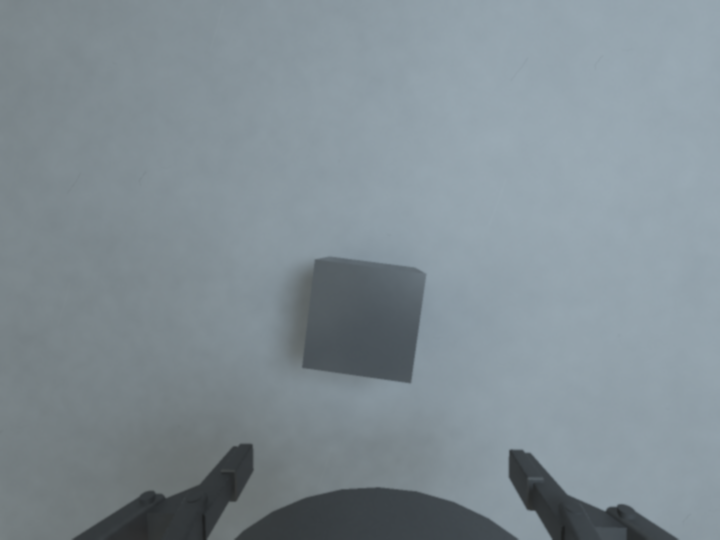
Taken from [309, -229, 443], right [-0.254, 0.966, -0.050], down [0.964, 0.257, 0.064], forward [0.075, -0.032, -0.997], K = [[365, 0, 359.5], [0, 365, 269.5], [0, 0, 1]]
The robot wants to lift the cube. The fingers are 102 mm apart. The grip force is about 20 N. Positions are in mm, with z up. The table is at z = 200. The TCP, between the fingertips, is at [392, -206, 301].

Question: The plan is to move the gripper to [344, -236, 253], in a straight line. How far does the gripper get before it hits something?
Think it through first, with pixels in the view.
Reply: Path of the gripper's tip: [378, 460] to [347, 306]
Height above the table: 101 mm to 53 mm
Nothing is in the way.
Answer: All the way
